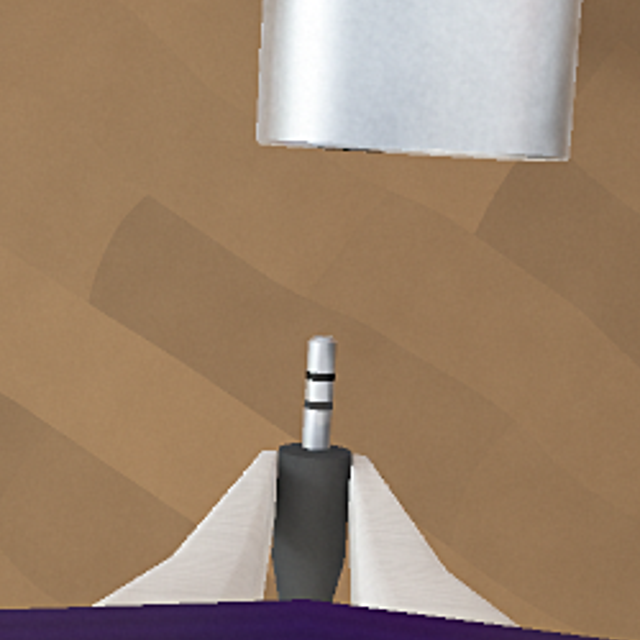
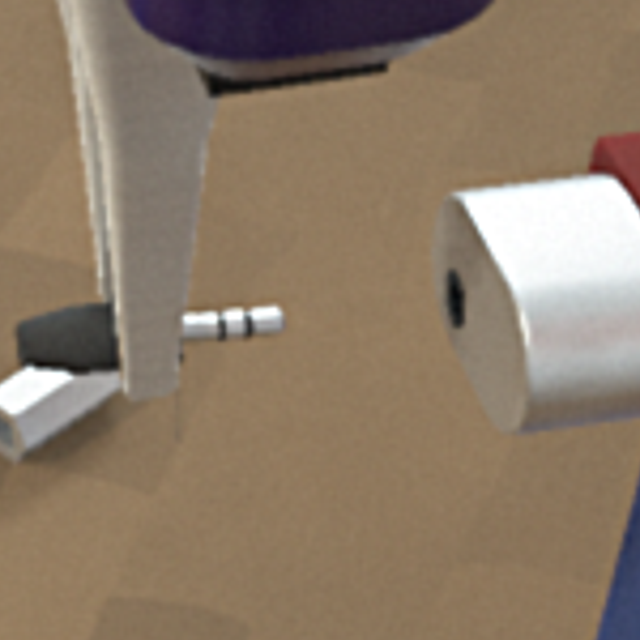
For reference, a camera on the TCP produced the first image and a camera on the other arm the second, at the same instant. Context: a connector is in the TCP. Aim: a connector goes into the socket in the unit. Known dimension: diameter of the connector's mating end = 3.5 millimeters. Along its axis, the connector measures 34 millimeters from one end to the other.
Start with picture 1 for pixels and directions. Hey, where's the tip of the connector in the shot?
(323, 337)

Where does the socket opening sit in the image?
(349, 149)

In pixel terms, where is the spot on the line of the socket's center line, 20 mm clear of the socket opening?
(339, 317)

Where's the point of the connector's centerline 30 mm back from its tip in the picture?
(306, 578)

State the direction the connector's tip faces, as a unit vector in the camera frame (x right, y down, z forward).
[0.07, -1.00, -0.06]

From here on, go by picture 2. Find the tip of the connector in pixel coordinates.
(281, 321)

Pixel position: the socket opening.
(455, 299)

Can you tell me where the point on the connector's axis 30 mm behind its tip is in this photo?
(53, 342)

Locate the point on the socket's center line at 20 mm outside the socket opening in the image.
(306, 318)

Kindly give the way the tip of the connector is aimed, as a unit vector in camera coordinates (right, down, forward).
[0.99, -0.10, 0.13]

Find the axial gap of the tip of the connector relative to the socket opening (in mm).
23 mm

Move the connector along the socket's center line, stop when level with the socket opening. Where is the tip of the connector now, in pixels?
(449, 299)

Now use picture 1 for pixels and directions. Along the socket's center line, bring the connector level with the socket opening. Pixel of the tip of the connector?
(334, 149)

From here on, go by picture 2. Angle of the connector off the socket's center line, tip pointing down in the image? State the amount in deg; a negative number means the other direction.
2

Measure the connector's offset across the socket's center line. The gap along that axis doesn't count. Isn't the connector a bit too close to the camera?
No

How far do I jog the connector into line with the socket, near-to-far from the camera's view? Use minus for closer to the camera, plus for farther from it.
-2 mm
